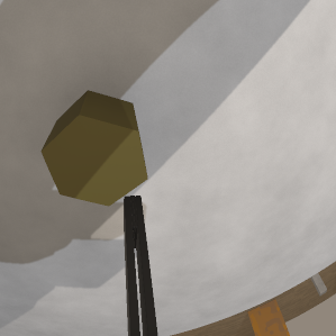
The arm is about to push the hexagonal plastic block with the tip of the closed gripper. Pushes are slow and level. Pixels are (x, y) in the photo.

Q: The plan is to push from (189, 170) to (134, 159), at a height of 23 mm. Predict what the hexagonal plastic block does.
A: It slides along with almost no turn.
